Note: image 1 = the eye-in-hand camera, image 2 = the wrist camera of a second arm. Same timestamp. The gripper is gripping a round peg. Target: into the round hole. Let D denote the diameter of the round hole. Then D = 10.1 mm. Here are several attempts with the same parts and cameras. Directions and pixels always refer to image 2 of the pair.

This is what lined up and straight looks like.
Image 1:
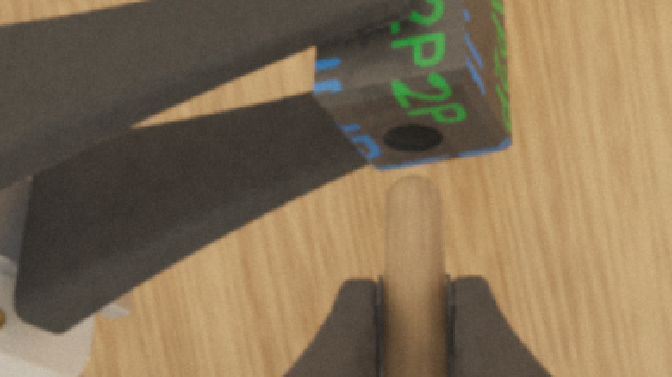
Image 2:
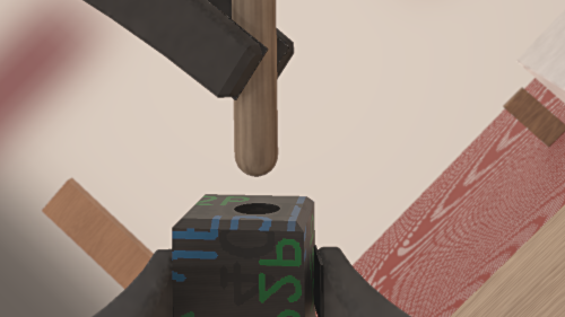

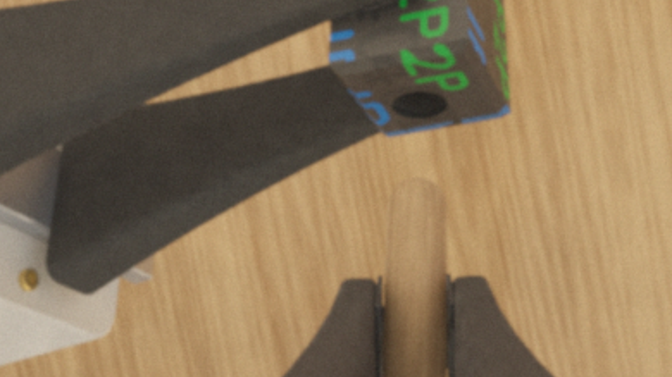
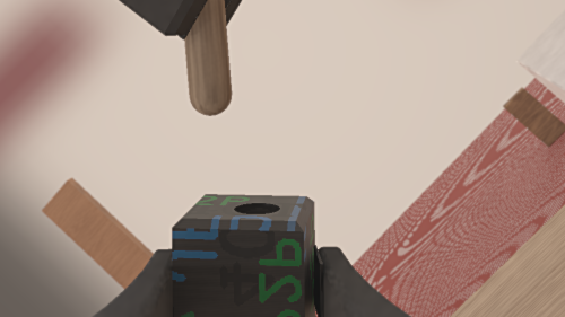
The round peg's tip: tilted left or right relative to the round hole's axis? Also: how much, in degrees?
4° right
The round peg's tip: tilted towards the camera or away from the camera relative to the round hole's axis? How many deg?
0°

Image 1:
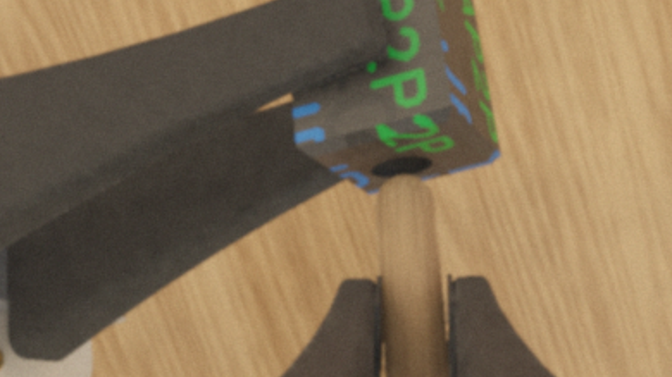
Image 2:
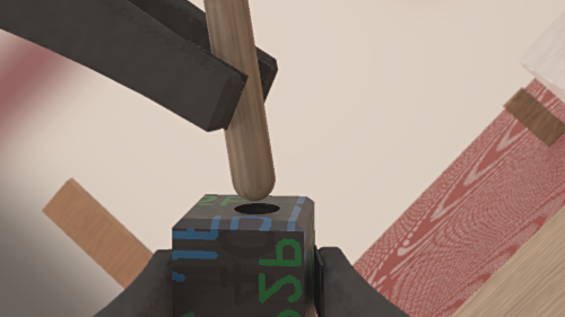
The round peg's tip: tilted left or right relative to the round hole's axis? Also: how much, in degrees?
8° right
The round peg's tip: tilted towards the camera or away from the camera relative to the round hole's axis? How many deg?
0°

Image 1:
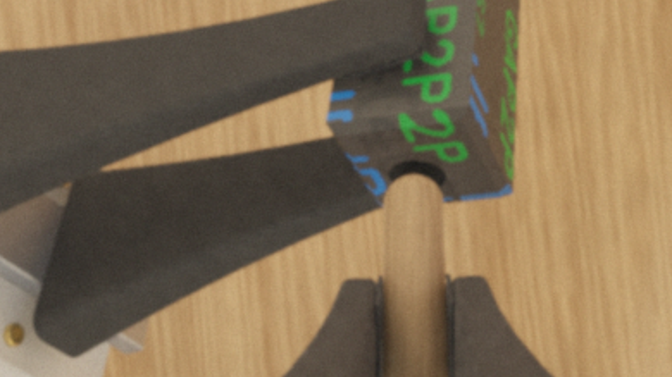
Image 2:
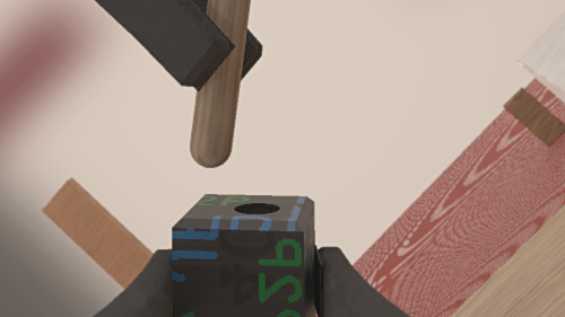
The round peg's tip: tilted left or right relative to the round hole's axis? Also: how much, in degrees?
8° left
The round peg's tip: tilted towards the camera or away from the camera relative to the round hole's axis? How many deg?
2° towards
